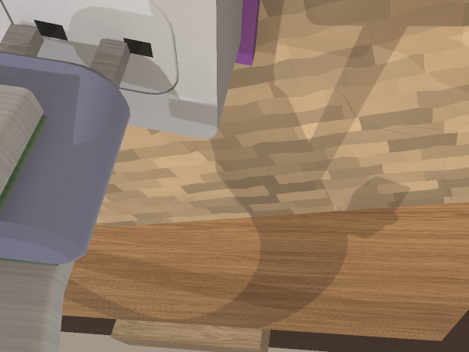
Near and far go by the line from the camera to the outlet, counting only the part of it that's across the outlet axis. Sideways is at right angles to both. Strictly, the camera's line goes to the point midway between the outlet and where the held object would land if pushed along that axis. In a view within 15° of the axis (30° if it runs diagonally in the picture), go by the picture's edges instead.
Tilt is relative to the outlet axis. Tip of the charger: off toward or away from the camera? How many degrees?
Toward, 5°
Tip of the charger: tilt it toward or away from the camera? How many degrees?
Away, 5°
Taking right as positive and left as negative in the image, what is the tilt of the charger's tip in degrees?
-5°
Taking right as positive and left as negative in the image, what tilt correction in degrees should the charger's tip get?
5°
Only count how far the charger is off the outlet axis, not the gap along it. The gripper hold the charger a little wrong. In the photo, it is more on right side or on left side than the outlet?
Left side
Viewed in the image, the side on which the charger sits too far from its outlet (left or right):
Left
